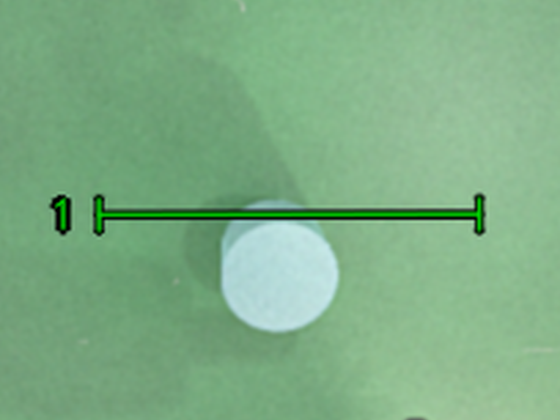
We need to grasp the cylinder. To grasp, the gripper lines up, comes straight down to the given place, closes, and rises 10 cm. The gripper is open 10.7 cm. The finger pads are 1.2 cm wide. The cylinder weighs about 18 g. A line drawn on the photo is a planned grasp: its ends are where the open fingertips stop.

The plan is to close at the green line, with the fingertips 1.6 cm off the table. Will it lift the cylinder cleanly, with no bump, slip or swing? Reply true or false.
false
